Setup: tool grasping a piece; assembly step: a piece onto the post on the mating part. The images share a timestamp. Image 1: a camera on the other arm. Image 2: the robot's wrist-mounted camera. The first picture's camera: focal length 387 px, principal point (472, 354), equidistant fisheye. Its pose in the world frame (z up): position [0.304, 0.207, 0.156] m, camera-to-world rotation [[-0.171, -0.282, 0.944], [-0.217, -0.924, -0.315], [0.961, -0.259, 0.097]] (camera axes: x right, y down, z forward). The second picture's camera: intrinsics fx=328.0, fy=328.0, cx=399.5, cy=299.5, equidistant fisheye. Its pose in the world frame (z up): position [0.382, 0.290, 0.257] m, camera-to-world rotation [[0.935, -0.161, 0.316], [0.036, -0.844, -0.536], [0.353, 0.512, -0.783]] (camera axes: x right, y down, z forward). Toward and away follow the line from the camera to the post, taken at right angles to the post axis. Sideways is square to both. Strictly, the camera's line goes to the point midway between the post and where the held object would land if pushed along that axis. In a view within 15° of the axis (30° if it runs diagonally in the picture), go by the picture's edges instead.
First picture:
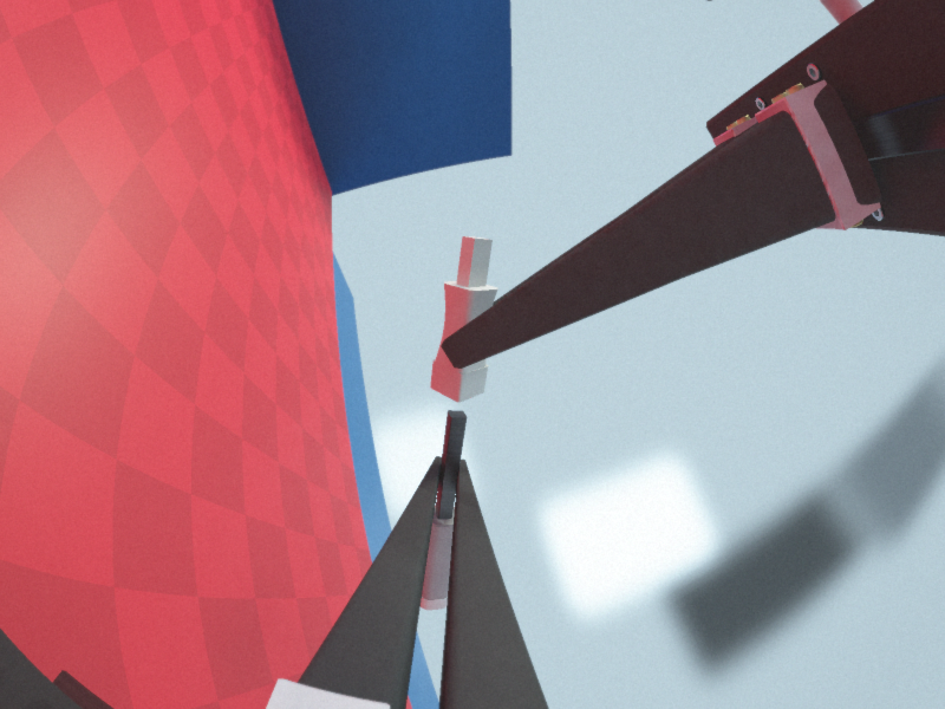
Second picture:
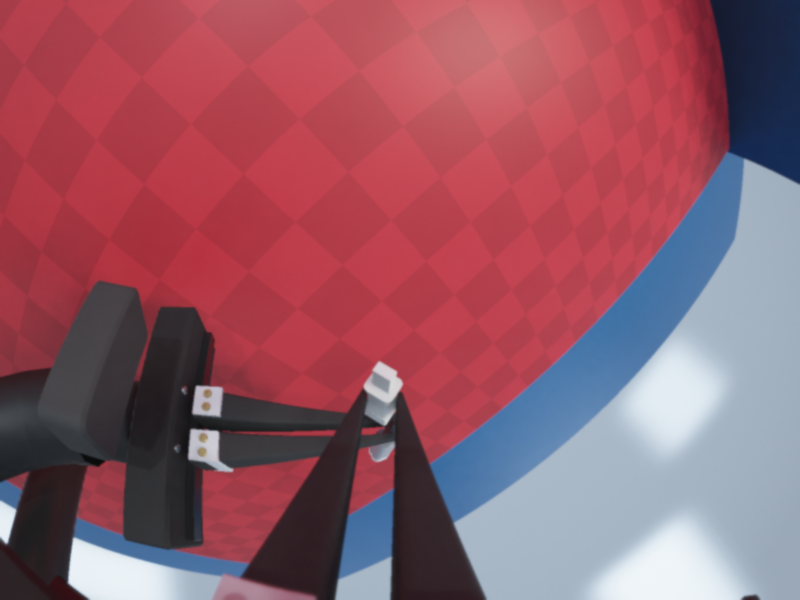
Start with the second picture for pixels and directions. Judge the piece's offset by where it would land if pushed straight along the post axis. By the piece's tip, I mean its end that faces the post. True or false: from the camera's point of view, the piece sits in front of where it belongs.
True

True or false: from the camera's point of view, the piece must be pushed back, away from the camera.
True

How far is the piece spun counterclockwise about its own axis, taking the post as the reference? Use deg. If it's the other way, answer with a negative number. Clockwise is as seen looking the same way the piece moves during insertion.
34

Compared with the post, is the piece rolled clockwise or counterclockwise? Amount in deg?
34° counterclockwise

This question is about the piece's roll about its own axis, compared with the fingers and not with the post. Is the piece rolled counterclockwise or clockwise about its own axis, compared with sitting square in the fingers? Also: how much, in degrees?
27° clockwise

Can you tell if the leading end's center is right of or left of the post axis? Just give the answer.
left

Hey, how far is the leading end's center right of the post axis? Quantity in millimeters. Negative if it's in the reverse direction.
-9.3

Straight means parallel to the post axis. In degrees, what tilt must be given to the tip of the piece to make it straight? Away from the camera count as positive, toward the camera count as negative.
-2°

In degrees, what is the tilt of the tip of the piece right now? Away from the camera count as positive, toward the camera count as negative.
+2°

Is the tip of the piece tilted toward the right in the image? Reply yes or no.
yes

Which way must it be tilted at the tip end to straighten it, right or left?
left
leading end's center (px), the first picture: (457, 390)
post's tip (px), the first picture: (457, 413)
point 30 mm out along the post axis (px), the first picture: (469, 328)
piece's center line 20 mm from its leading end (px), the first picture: (465, 328)
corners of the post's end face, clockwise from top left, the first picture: (447, 410), (463, 410), (467, 417), (451, 417)
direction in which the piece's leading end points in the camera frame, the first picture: [-0.13, 0.93, 0.33]
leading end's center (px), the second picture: (380, 409)
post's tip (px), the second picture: (397, 417)
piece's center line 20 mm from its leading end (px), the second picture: (382, 395)
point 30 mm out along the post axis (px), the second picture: (407, 398)
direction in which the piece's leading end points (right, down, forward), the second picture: [-0.08, 0.61, 0.79]
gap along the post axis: 12.3 mm
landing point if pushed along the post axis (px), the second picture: (378, 417)
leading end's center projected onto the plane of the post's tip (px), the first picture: (452, 426)
